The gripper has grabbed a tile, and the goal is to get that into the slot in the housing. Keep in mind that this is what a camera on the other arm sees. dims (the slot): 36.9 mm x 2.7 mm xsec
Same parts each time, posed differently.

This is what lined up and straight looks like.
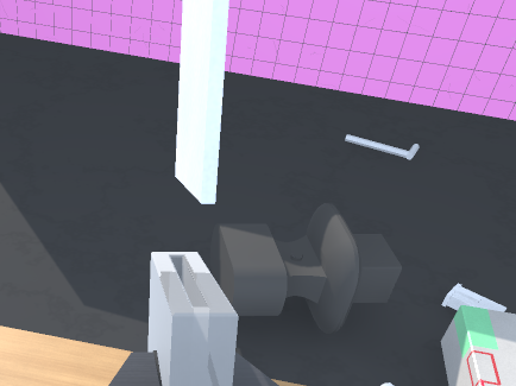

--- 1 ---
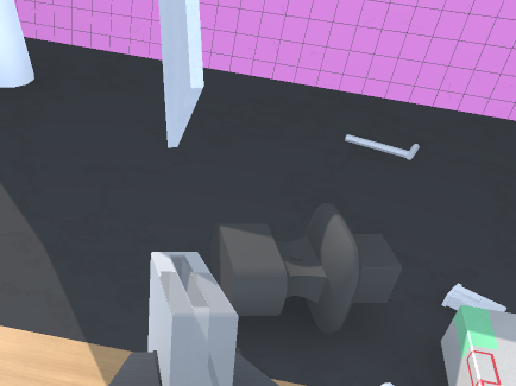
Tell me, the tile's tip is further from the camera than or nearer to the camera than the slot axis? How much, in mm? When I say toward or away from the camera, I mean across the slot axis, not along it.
15.3 mm further
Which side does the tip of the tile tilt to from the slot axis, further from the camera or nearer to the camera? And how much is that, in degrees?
19.0° nearer
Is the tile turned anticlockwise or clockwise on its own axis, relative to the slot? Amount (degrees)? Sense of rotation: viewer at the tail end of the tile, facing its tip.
0.6° anticlockwise
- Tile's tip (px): (183, 121)
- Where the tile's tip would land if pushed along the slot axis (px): (176, 258)
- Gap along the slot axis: 27.7 mm

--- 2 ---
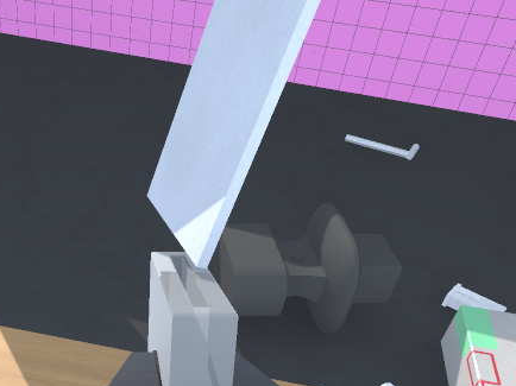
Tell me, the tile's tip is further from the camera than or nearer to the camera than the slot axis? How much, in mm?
17.7 mm further
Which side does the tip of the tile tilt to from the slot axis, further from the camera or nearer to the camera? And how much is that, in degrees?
8.1° further
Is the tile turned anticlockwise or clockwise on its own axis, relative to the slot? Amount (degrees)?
13.5° anticlockwise
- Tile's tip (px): (173, 229)
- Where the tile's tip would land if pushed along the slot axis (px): (172, 255)
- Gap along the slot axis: 5.8 mm

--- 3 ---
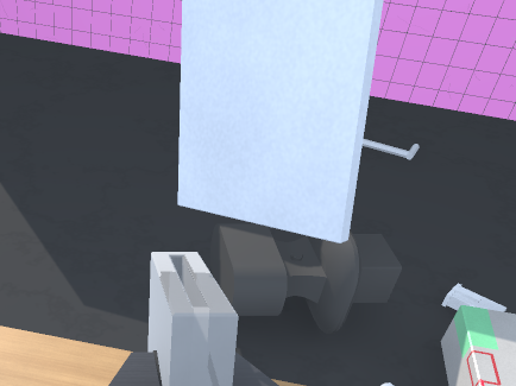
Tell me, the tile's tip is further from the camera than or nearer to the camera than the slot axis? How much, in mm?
0.8 mm nearer
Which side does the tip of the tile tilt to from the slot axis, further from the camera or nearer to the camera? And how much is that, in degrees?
5.4° further
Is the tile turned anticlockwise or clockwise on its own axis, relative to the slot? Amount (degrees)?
39.0° anticlockwise
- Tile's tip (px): (254, 221)
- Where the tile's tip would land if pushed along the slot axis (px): (248, 281)
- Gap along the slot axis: 11.3 mm

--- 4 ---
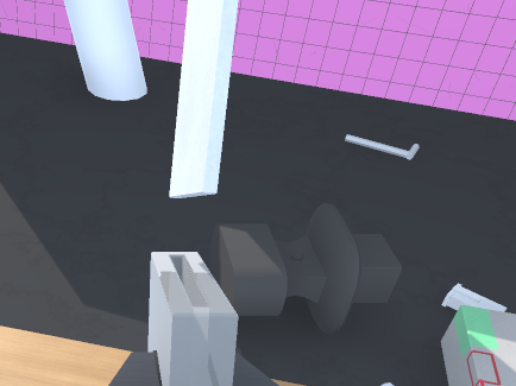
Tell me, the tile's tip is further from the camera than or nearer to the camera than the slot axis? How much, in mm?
2.7 mm further
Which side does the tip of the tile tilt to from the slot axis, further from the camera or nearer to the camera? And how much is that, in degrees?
10.0° nearer
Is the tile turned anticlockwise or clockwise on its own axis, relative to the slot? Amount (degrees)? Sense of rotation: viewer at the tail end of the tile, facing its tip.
2.0° anticlockwise
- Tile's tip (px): (189, 196)
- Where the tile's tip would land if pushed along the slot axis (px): (185, 273)
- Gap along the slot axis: 15.0 mm

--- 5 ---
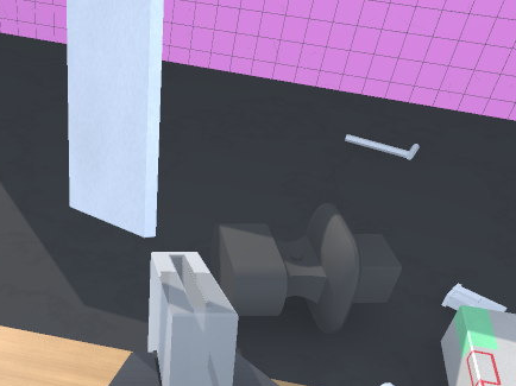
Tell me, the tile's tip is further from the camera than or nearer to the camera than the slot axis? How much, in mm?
6.6 mm further
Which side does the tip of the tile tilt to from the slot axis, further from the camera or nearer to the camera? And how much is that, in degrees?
0.0°
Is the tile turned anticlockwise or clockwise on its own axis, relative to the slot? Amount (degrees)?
23.0° anticlockwise
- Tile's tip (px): (107, 220)
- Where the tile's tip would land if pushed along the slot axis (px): (107, 267)
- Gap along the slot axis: 9.5 mm

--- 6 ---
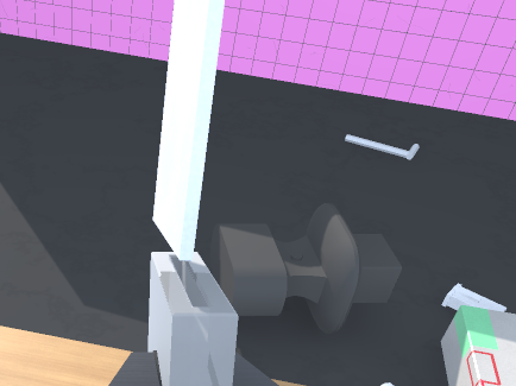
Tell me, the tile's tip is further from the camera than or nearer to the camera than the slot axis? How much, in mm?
2.5 mm further
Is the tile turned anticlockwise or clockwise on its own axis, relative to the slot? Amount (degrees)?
2.4° anticlockwise
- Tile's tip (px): (169, 238)
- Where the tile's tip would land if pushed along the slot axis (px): (168, 273)
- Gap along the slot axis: 7.0 mm

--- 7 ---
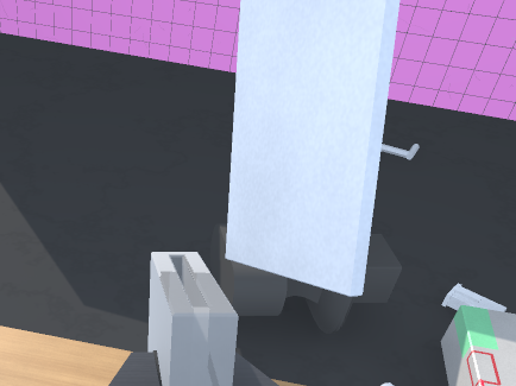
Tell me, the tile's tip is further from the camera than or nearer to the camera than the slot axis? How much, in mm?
8.3 mm nearer
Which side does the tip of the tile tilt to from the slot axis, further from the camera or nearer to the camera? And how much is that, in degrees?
4.0° nearer
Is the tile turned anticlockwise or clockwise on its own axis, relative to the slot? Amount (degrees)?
19.0° anticlockwise
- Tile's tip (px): (284, 274)
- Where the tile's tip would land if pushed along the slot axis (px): (281, 294)
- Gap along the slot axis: 3.6 mm
